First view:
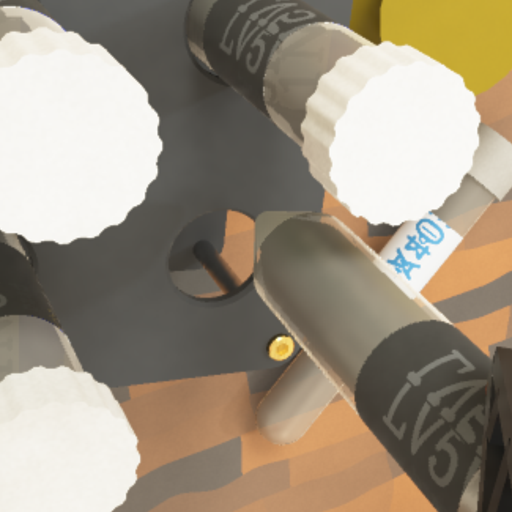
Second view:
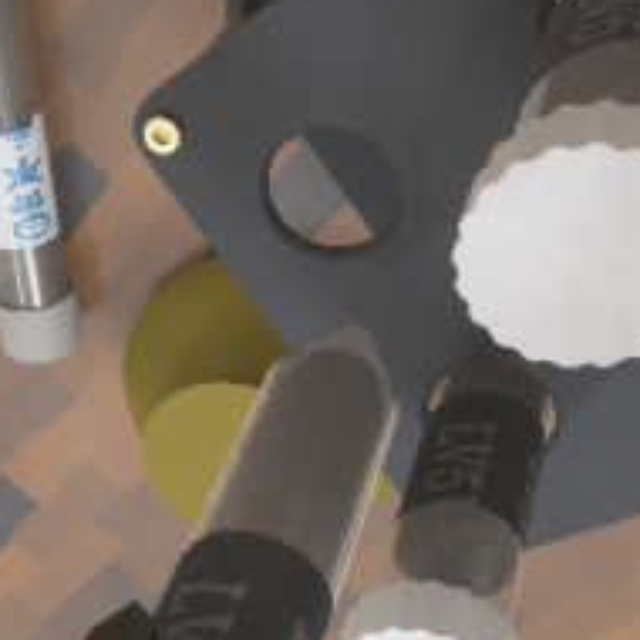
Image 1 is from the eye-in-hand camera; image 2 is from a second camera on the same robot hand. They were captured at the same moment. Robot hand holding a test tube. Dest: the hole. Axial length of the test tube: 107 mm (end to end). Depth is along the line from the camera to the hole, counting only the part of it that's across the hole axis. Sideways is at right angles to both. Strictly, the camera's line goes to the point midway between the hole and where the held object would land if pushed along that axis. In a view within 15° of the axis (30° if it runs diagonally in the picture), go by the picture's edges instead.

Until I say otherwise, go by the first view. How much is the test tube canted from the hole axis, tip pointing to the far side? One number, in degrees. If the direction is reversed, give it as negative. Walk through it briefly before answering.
If it were straight, the test tube would be seen about 33° from end-on
It's seen about 33° from end-on
Its tail end leans 33 - 33 = 0°
Answer: 0
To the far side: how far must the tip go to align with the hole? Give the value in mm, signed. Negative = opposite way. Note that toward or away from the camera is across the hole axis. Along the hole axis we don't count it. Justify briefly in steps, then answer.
The first view: tip at (266, 222), hole at (219, 258)
The second view: tip at (355, 338), hole at (329, 194)
Let g be the gap along the axis, d the offset away from the first view's camera, and s the offset to the right in the first view
s ≈ 10.9 mm
In the first view it looks 0.2 mm out along the axis: 0.55 g + 0.84 d - 0.04 s = 0.2
In the second view it looks 12.3 mm across the axis (right is positive): -0.98 d + 0.19 s = 12.3
Solving: g = 17.1 mm, d = -10.4 mm
Answer: 10.4
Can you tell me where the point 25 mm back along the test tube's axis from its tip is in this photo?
(327, 286)
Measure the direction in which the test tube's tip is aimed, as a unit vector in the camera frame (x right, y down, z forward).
[-0.46, -0.47, 0.75]
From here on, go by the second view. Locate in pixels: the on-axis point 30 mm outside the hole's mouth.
(276, 302)
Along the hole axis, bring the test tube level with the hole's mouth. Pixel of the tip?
(380, 277)
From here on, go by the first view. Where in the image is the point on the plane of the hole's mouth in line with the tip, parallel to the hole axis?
(231, 186)
